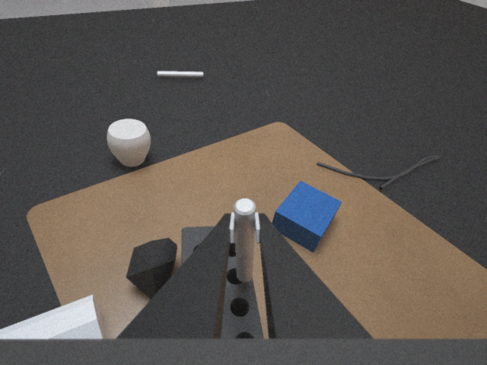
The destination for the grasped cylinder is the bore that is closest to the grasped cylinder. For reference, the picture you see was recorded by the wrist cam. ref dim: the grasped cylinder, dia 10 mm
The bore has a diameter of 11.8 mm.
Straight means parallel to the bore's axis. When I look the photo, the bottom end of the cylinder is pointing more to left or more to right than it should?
right
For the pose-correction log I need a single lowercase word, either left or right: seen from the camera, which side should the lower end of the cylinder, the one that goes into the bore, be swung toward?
left
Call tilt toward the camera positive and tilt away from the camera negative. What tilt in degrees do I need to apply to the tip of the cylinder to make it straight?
+4°
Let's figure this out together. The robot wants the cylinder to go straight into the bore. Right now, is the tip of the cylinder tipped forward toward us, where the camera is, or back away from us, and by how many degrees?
Back away from us, 4 degrees.
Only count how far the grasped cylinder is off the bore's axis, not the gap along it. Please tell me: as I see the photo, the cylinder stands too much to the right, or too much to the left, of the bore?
Too much to the right
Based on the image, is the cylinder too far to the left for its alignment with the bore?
No
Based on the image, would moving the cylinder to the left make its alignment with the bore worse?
No
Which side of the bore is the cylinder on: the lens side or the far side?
the lens side
